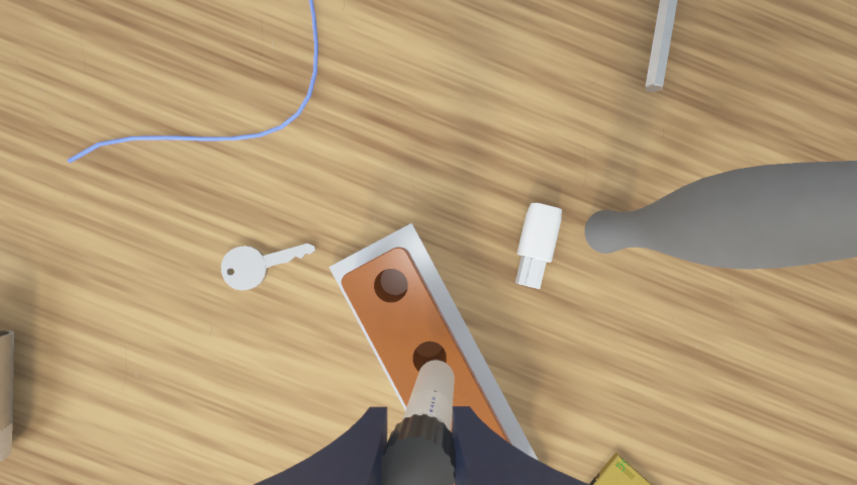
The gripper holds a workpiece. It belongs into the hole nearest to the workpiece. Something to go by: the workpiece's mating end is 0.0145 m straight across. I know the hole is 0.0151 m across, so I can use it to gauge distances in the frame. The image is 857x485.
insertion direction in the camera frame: [-0.02, 0.02, 1.00]
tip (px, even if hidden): [436, 377]
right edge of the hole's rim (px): [446, 356]
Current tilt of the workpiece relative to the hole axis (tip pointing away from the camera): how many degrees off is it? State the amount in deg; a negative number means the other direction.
0
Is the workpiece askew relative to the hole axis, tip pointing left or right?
right
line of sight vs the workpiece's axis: 20 degrees
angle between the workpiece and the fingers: 7 degrees
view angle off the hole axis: 16 degrees
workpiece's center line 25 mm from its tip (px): [430, 404]
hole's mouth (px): [429, 358]
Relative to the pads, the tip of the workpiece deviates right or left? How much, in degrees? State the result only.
7 degrees right
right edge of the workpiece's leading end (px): [452, 376]
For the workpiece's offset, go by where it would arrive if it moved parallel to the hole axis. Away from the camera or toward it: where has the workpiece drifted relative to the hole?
Away from it
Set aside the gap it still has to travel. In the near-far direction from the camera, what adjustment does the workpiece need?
Move it nearer the camera.
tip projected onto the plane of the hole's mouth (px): [435, 366]
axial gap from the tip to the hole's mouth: 13.9 mm
